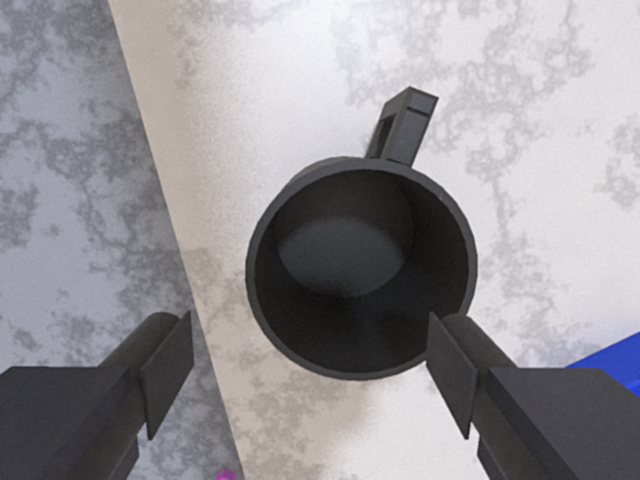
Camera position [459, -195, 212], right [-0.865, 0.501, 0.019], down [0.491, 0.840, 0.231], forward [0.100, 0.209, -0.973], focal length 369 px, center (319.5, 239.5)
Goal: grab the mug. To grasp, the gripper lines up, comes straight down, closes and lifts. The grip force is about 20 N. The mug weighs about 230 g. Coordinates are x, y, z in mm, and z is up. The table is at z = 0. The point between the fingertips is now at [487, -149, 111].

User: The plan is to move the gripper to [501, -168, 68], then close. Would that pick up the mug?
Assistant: Yes

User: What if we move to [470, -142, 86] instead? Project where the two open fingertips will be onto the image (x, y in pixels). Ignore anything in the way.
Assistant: [265, 295] and [456, 296]

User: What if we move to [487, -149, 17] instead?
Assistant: [247, 253] and [375, 254]
